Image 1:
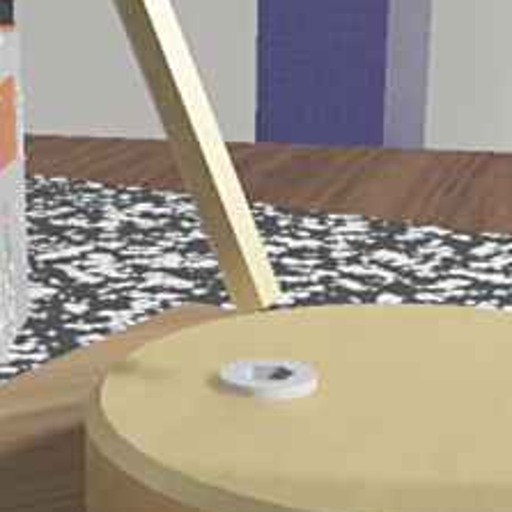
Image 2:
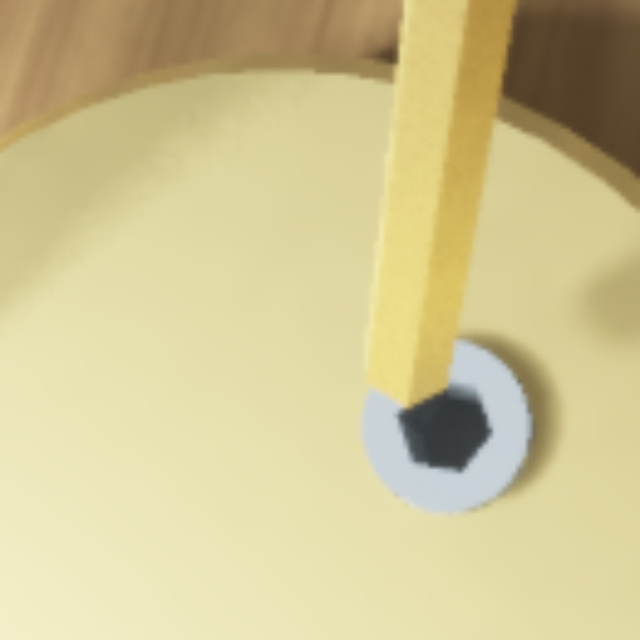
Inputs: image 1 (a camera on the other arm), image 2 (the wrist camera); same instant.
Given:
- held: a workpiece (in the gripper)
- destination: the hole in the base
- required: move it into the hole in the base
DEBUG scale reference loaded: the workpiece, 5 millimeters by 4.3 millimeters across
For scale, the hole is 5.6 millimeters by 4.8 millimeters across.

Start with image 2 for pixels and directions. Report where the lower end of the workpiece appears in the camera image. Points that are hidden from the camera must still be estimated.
(406, 366)

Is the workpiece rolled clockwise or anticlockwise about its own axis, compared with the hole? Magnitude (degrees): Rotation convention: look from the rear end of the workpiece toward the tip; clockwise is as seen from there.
Clockwise, 18°

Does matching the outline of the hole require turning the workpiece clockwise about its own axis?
No

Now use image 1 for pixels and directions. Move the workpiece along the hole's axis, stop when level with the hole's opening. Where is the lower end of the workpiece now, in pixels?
(258, 377)

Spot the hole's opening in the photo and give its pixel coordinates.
(267, 372)

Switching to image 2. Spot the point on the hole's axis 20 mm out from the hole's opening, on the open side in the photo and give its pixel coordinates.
(358, 352)

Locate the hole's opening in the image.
(444, 424)

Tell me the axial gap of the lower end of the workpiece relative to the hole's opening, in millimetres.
7.4 mm

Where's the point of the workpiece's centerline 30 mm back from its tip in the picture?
(448, 75)

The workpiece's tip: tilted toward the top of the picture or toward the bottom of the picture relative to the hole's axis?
Down

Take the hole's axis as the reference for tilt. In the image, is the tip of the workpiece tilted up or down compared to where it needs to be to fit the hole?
down

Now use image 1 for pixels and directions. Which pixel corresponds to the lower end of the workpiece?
(259, 305)

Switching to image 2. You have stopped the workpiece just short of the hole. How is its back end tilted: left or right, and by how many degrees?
Right, 17°

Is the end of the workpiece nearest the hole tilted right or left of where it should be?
left

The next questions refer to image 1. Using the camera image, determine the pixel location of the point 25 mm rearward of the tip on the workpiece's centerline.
(163, 60)

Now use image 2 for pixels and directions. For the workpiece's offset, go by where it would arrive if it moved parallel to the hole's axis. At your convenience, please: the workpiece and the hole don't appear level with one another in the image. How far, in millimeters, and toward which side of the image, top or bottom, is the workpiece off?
Toward the top, 1.8 mm

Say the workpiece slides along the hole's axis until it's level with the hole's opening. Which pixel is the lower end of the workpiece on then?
(435, 392)

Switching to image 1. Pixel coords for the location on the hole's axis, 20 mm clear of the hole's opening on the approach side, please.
(271, 173)
